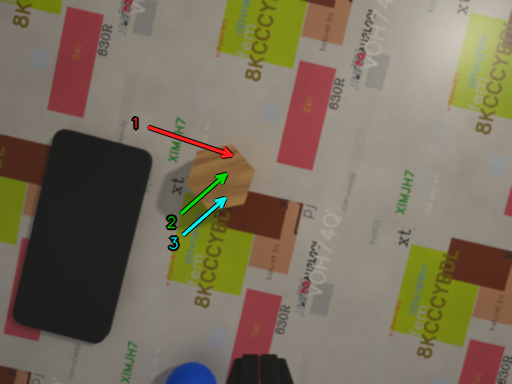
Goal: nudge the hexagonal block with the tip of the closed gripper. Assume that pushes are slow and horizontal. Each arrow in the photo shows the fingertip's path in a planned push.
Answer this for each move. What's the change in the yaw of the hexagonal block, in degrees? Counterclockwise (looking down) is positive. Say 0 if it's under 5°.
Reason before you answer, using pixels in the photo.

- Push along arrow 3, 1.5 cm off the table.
Center of mass: (223, 177)
Path: (183, 234) to (224, 198)
Looking along the push, its line passes 1.3 cm right of the center of mass.
Pushing on the right turns it counterclockwise.
Answer: 26
